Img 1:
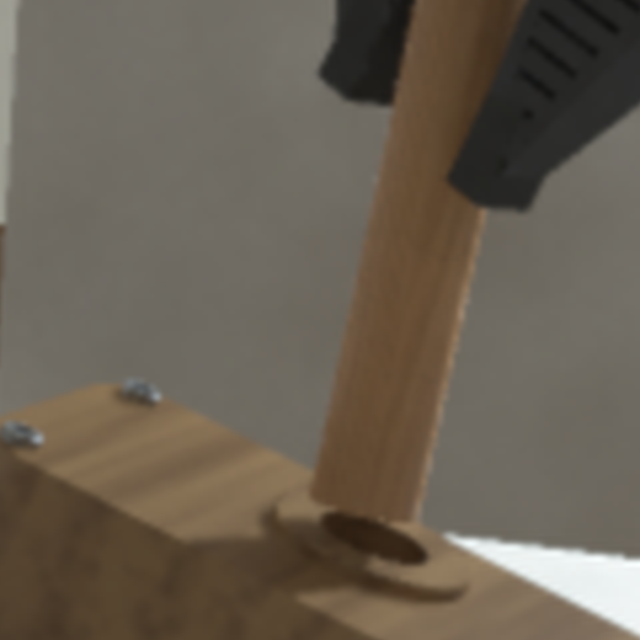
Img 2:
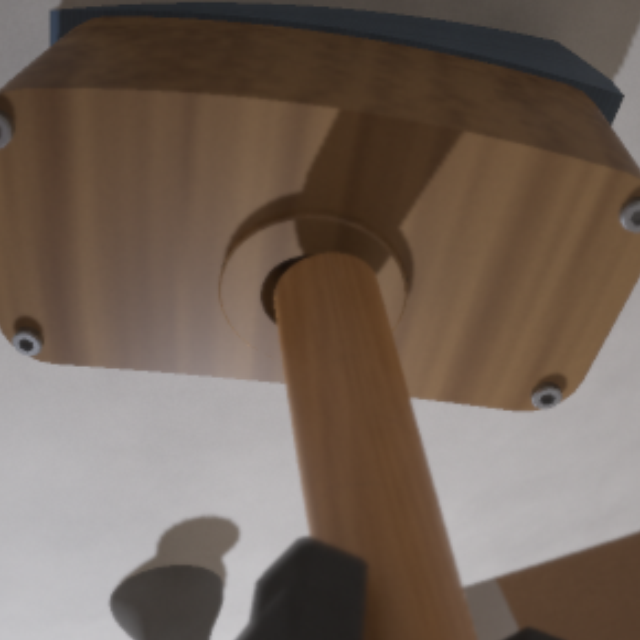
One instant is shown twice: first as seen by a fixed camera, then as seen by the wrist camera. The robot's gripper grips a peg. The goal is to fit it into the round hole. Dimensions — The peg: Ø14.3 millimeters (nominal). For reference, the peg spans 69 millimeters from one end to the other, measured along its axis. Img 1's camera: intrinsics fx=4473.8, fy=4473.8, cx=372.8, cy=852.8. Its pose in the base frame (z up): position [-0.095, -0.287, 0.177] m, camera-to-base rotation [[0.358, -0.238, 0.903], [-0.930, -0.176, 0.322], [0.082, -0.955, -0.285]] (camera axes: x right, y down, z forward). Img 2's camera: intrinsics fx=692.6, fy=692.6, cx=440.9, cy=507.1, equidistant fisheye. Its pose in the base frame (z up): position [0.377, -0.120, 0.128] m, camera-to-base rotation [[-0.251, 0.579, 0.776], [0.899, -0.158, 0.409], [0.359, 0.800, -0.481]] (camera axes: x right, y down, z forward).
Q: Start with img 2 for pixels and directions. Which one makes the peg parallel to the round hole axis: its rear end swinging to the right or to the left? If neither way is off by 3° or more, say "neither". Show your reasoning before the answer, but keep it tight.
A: Tip at (326, 293)
30 mm back along its center line: (365, 478)
If it were straight, that would be at (316, 464)
The difference has a component of 50.8 px to the right
At about 9.25 px/mm, that's 50.8 / 9.25 = 5.5 mm
Its rear end leans asin(5.5 / 30) = 11° that way, so its tip points to the left
Answer: Left
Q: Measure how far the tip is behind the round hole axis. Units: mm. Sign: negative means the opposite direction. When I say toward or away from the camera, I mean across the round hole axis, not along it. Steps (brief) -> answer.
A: Img 2: tip at (326, 293), round hole at (312, 297)
Img 1: tip at (363, 507), round hole at (374, 538)
Let g be the gap along the axis, d the offset away from img 2's camera, and s the offset to the right in img 2
s ≈ 1.9 mm
In img 2 it looks -0.8 mm out along the axis: 0.6 g + 0.8 d - 0.01 s = -0.8
In img 1 it looks 3.0 mm out along the axis: 0.95 g + 0.3 d + 0.06 s = 3.0
Solving: g = 4.4 mm, d = -4.3 mm
Answer: -4.3
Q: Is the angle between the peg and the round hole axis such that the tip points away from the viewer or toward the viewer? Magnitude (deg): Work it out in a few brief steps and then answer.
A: If it were straight, the peg would be seen about 37° from end-on
It's seen about 43° from end-on
Its rear end leans 43 - 37 = 6° away from the viewer, so its tip points toward the viewer
Answer: Toward, 6°
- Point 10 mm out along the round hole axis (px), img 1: (402, 469)
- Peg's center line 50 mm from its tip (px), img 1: (447, 123)
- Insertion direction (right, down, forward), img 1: [-0.35, 0.86, 0.37]
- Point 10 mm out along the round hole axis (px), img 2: (307, 342)
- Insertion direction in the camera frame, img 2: [-0.08, -0.81, 0.58]
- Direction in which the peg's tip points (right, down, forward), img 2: [-0.24, -0.86, 0.46]
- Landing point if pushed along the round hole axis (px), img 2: (327, 274)
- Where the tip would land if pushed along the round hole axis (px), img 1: (351, 538)
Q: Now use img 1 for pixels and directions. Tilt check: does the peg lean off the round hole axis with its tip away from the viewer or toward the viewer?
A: Toward
